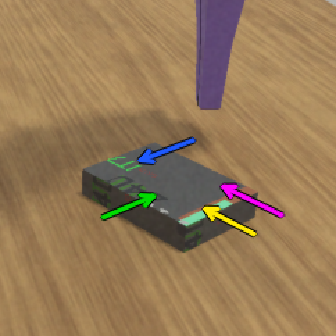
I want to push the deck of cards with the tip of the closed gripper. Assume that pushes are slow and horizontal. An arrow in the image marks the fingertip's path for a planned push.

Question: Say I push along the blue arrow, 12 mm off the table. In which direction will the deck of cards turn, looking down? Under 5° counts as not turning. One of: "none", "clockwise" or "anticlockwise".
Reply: anticlockwise
